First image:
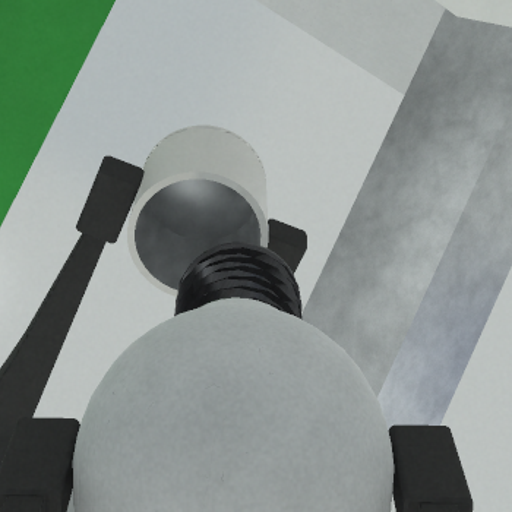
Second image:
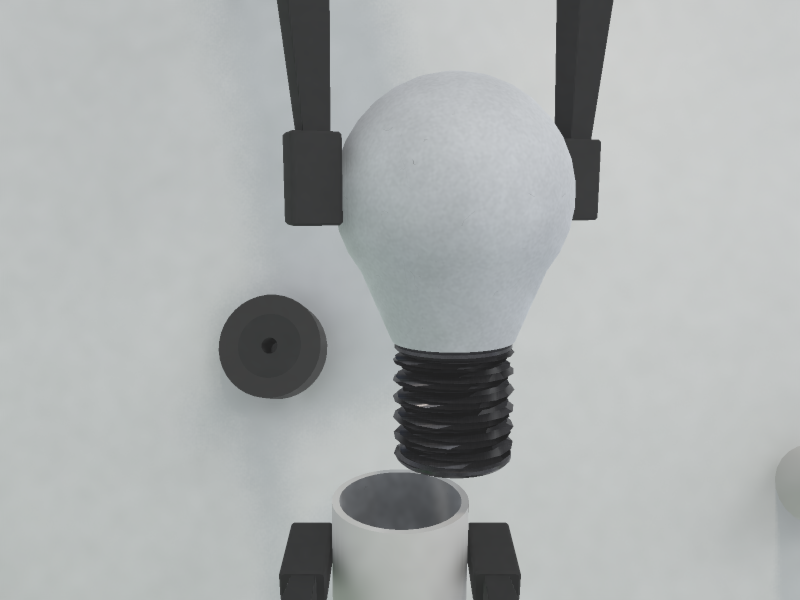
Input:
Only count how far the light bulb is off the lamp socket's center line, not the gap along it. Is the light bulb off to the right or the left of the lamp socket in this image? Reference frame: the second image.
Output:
The right
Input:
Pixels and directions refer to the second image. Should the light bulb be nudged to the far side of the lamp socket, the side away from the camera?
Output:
Yes
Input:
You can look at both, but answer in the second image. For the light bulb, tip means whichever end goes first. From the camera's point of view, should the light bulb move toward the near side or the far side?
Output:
Toward the far side.
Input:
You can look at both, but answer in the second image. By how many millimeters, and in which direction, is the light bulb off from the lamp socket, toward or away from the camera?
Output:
3 mm toward the camera
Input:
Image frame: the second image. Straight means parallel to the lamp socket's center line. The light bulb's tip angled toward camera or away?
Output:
toward
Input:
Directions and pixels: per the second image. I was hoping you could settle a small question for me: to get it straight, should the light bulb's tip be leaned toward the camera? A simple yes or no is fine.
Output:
No
